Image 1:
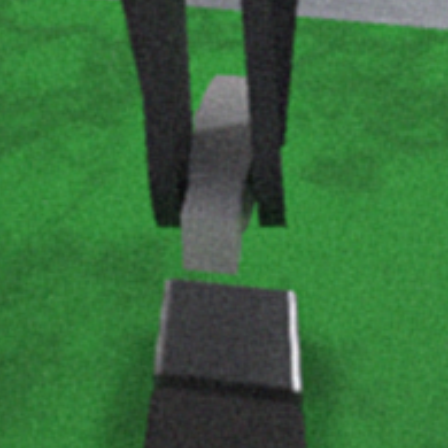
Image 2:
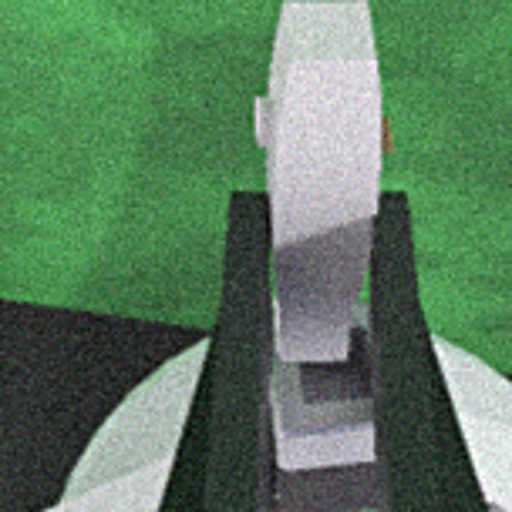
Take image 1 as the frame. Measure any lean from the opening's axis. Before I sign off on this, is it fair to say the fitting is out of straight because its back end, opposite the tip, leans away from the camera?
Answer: Yes
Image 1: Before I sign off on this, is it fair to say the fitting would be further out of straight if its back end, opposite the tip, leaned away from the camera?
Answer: Yes
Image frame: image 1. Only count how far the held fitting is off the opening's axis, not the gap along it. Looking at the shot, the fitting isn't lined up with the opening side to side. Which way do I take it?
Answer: Right
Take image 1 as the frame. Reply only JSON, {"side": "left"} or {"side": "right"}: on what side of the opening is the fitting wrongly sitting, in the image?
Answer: {"side": "left"}
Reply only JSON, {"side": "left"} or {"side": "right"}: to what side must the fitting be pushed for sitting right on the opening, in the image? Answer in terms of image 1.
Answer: {"side": "right"}
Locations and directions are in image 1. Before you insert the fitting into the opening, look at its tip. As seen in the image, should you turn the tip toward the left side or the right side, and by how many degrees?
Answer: The right side, 4.1 degrees
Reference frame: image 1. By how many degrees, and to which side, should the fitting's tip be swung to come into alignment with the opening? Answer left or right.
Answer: 4.1 degrees, right
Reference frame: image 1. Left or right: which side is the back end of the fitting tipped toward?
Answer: Right
